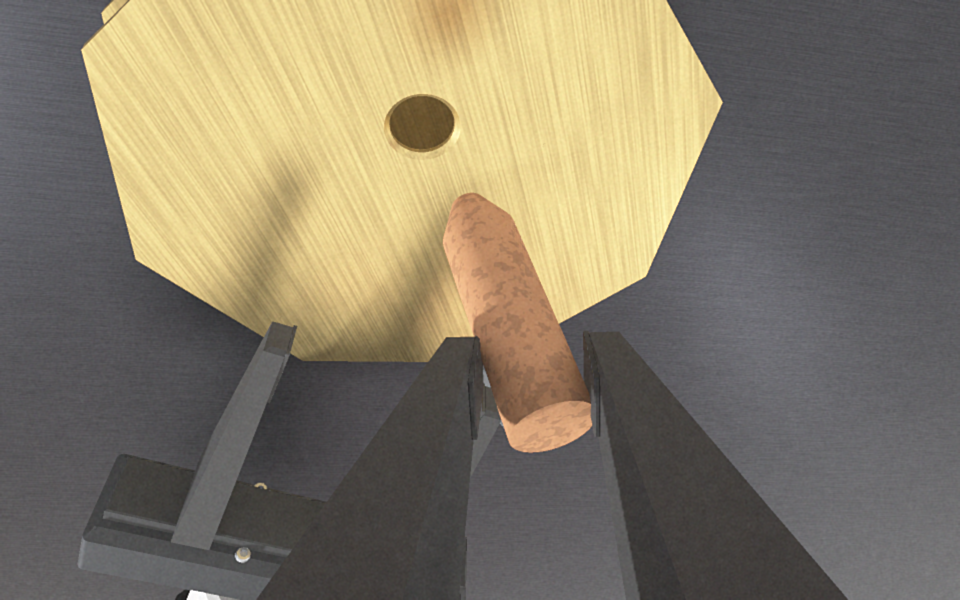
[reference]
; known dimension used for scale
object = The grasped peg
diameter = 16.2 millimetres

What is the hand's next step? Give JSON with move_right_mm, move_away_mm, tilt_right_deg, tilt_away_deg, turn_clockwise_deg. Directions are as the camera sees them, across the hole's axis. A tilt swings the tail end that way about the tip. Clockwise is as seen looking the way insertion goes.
{"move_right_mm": -8.6, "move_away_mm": 3.5, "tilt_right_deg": -9, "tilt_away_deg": -4, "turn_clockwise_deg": 0}
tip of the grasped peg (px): (468, 205)
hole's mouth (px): (422, 128)
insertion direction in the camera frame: [-0.11, -0.73, 0.68]
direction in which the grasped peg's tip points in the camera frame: [-0.26, -0.74, 0.62]
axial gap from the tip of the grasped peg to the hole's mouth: 3.80 cm
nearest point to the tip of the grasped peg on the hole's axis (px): (431, 222)
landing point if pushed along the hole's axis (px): (453, 112)
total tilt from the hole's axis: 10°
